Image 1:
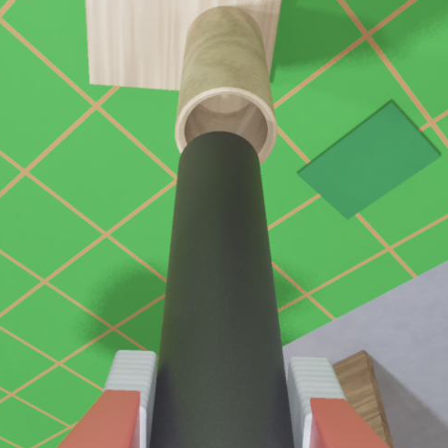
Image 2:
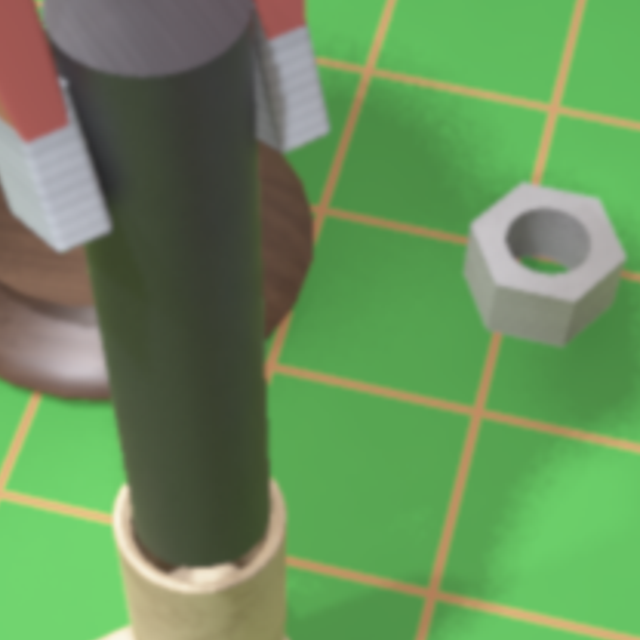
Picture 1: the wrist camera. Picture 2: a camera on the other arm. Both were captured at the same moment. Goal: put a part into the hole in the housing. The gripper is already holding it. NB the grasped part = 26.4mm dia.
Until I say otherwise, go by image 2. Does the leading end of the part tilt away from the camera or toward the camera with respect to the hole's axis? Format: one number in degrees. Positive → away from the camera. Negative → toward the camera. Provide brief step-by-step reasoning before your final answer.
If it were straight, the part would be seen about 32° from end-on
It's seen about 34° from end-on
Its back end leans 34 - 32 = 2° away from the camera, so its leading end points toward the camera
Answer: -2
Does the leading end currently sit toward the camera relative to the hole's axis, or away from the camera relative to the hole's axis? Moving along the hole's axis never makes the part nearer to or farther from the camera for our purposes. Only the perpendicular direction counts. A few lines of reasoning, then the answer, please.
Image 2: leading end at (202, 510), hole at (200, 516)
Image 1: leading end at (218, 167), hole at (225, 135)
Let g be the gap along the axis, d the offset away from image 2's camera, and s the offset to the right in image 2
s ≈ 0.5 mm
In image 2 it looks 1.1 mm out along the axis: 0.53 g + 0.85 d = 1.1
In image 1 it looks 10.3 mm out along the axis: 0.5 g - 0.75 d + 0.43 s = 10.3
Solving: g = 11.4 mm, d = -5.8 mm
Answer: Toward
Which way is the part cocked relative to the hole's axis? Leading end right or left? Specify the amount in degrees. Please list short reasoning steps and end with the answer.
Leading end at (202, 510)
50 mm back along its center line: (183, 336)
If it were straight, that would be at (188, 344)
The difference has a component of 4.9 px left
At about 6.24 px/mm, that's 4.9 / 6.24 = 0.8 mm
Its back end leans asin(0.8 / 50) = 1° that way, so its leading end points right
Answer: Right, 1°
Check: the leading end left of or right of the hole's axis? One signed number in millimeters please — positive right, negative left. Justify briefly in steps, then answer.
Leading end at (202, 510), hole at (200, 516)
Gap along the axis ≈ 11.5 mm
Pushed straight in, it lands at (204, 541)
Its miss has a component of 2.6 px right
Scale that way ≈ 5.1 px/mm
Offset = 2.6 / 5.1 = 0.5 mm
Answer: 0.5
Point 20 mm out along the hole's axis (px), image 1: (226, 168)
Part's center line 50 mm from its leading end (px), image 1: (219, 269)
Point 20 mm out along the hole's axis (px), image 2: (195, 459)
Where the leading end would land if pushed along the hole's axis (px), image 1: (218, 149)
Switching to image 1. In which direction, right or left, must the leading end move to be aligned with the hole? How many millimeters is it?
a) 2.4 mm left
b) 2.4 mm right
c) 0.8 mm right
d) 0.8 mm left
b
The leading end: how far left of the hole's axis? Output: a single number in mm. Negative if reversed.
2.4
